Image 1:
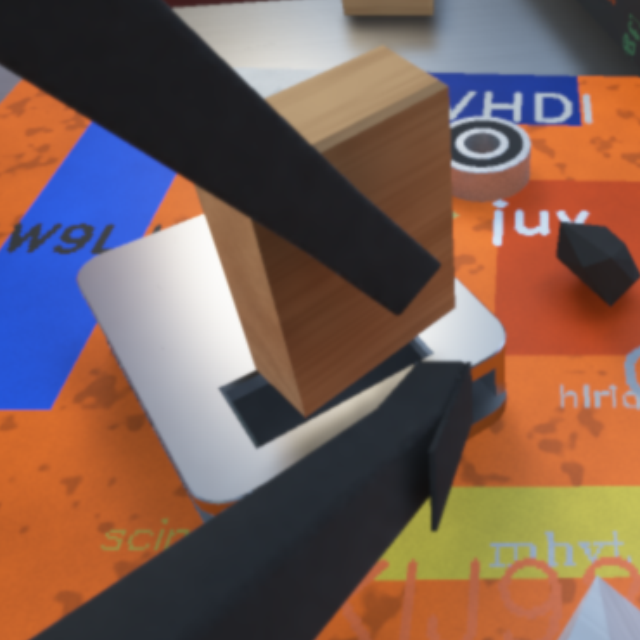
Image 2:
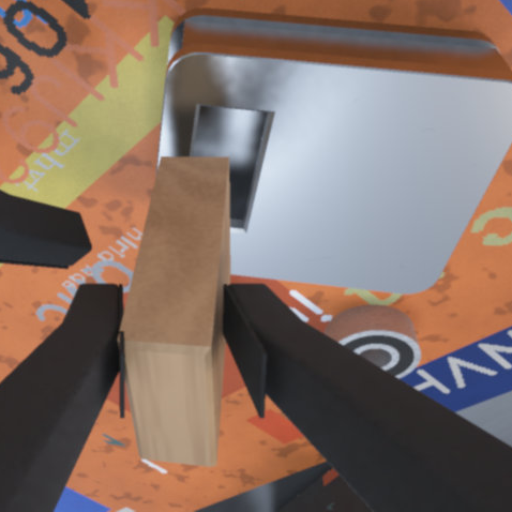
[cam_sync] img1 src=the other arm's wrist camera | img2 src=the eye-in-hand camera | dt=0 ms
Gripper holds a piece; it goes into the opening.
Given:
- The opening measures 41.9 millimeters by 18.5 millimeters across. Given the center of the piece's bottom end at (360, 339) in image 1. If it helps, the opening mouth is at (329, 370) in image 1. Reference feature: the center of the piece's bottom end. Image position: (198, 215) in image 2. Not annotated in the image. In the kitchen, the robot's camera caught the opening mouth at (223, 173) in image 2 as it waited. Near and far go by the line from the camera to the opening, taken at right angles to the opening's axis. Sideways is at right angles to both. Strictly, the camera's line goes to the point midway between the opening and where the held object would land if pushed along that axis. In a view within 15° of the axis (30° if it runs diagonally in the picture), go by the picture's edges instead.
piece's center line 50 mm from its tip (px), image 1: (330, 163)
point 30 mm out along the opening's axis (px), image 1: (306, 276)
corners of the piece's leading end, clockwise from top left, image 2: (166, 157), (224, 158), (226, 266), (175, 264)
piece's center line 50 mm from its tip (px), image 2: (177, 362)
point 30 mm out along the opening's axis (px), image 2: (224, 247)
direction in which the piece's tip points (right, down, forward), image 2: [0.19, -0.63, 0.76]
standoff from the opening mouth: 11.7 mm
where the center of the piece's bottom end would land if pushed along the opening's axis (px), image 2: (199, 188)
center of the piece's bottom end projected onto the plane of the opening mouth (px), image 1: (366, 373)

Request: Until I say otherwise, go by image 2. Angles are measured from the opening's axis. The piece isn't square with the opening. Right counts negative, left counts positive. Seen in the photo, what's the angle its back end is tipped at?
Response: 4°

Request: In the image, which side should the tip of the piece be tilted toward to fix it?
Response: Left

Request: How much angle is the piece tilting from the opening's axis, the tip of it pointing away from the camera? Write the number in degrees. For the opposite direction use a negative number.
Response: +1

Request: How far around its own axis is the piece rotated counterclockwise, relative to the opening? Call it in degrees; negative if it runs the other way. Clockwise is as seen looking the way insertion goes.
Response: +9

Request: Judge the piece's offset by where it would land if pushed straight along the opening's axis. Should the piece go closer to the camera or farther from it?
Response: Closer

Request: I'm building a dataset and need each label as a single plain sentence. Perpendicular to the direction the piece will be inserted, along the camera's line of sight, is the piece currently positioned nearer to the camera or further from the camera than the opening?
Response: It is positioned further from the camera.

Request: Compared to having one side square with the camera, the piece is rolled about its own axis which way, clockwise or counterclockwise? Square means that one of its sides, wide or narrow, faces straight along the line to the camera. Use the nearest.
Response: counterclockwise

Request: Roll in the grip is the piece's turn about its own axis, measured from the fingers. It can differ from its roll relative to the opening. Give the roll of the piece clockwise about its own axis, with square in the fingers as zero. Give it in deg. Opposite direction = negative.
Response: -7
